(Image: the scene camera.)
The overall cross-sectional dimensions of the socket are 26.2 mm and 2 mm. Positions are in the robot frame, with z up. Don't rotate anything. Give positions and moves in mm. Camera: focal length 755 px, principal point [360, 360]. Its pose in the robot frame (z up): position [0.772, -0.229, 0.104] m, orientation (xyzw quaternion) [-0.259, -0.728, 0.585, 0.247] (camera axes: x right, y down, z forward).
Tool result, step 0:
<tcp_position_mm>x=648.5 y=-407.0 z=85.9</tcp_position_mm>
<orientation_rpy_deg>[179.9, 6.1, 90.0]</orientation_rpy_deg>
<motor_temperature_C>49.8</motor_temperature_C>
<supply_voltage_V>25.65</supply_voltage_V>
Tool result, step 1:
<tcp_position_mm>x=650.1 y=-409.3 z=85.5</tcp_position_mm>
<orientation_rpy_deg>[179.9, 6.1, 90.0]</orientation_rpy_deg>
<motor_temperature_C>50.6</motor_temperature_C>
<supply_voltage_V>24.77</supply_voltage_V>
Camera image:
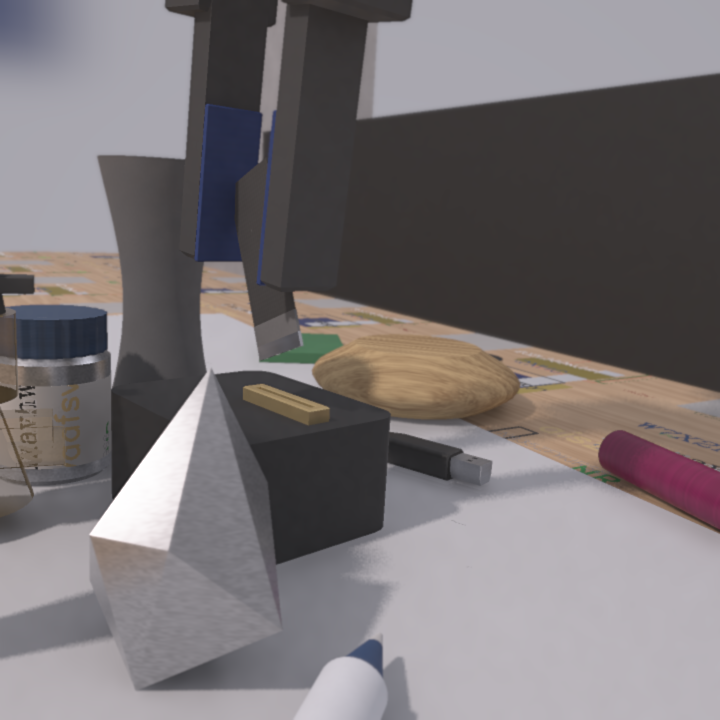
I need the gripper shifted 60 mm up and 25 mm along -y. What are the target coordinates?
x=650.1 y=-434.3 z=145.5
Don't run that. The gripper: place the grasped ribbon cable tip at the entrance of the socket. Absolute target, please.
x=650.2 y=-406.4 z=73.9
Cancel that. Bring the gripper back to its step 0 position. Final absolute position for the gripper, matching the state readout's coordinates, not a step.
x=648.5 y=-407.0 z=85.9
